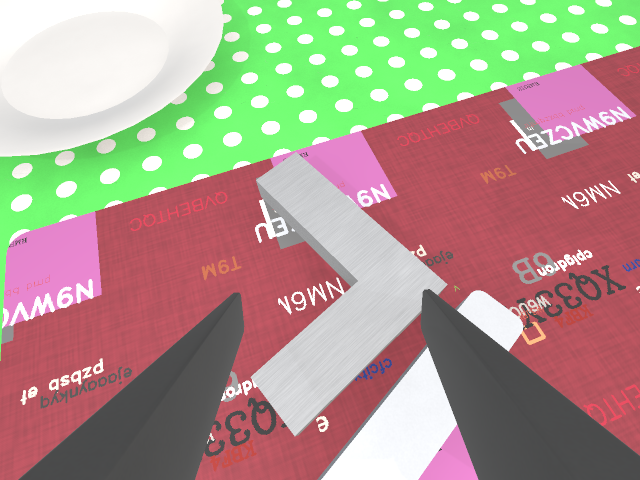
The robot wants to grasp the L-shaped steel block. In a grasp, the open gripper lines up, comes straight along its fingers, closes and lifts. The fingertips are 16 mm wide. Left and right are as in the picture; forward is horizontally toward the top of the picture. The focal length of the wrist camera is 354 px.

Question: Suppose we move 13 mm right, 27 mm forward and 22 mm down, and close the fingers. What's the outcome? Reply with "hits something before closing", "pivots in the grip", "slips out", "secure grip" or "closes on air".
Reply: hits something before closing

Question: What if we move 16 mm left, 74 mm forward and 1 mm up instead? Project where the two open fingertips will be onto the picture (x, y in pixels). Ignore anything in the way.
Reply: (222, 153) and (364, 149)

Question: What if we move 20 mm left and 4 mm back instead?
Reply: (187, 322) and (367, 320)

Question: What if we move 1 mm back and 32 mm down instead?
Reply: (258, 333) and (406, 332)

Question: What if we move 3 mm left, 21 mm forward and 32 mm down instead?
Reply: (255, 286) and (393, 284)
